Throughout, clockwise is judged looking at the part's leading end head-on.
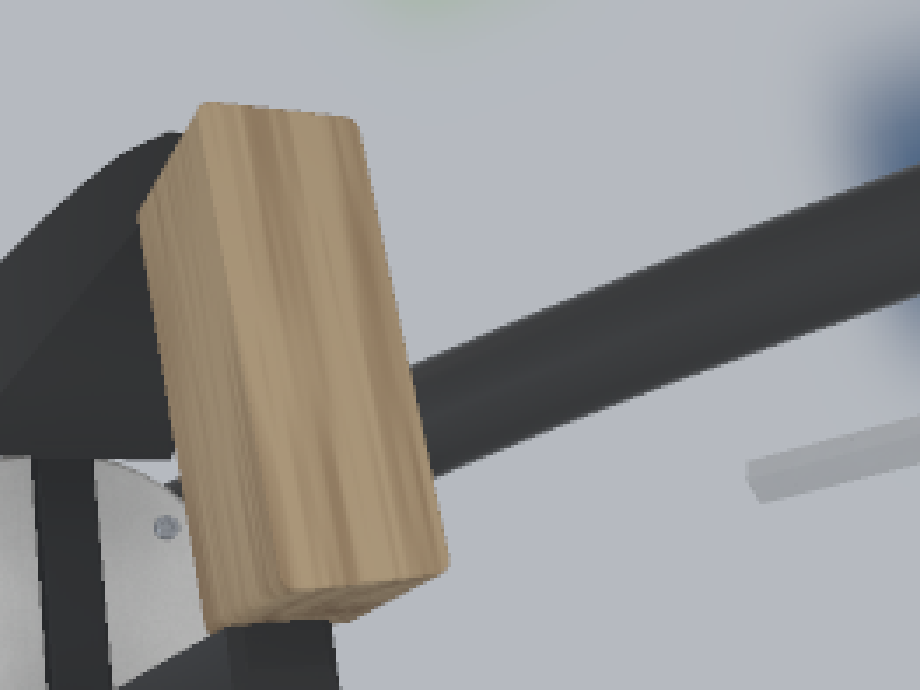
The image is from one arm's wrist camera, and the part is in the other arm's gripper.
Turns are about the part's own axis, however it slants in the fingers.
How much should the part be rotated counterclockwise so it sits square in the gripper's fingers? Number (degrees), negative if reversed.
-4.1
